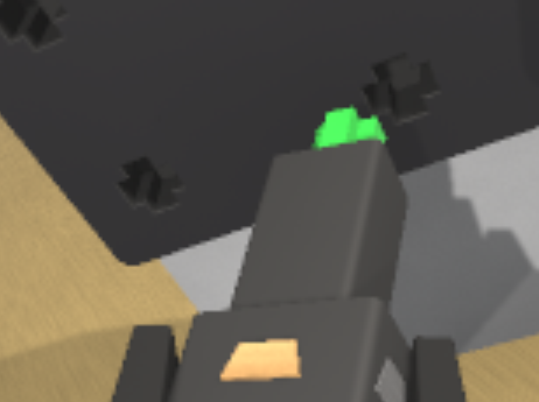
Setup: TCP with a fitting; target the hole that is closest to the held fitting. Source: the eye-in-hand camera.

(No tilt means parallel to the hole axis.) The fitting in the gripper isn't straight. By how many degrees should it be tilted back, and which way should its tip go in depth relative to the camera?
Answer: 10°, tip away from the camera

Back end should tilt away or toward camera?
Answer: toward

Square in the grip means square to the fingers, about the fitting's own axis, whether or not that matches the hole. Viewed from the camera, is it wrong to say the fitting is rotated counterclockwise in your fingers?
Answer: No

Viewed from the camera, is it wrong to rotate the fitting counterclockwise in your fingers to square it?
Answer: Yes

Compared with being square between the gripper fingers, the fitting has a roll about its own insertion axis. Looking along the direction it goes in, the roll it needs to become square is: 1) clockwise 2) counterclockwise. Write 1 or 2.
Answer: 1

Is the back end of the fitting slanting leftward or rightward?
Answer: It slants leftward.

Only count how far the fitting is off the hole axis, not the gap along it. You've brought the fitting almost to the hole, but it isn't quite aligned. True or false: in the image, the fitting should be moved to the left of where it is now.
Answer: False

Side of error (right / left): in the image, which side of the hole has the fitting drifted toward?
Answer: Left

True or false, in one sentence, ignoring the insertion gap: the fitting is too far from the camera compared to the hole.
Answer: True, it is too far from the camera.

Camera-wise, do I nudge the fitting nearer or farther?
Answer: nearer

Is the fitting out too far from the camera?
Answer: Yes
